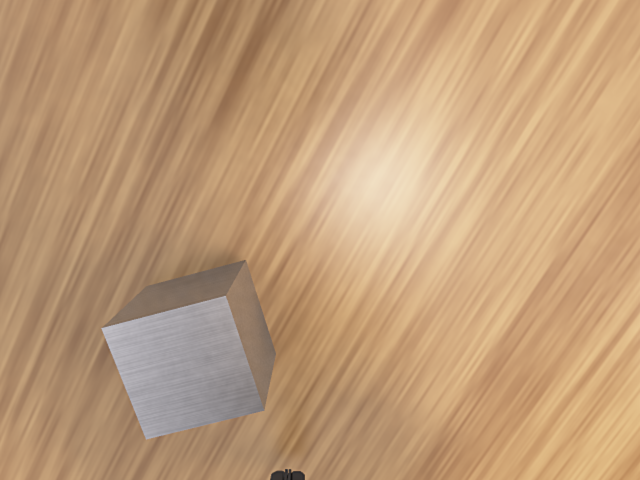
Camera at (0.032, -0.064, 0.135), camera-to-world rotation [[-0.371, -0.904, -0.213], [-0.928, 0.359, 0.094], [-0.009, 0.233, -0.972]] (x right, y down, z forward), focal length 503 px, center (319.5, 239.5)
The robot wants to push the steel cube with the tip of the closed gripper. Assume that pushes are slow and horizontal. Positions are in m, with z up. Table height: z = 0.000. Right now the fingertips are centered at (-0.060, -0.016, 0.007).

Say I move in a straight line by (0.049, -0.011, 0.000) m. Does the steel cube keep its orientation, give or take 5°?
No

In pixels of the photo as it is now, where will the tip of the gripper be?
(256, 322)

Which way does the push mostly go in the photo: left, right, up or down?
up
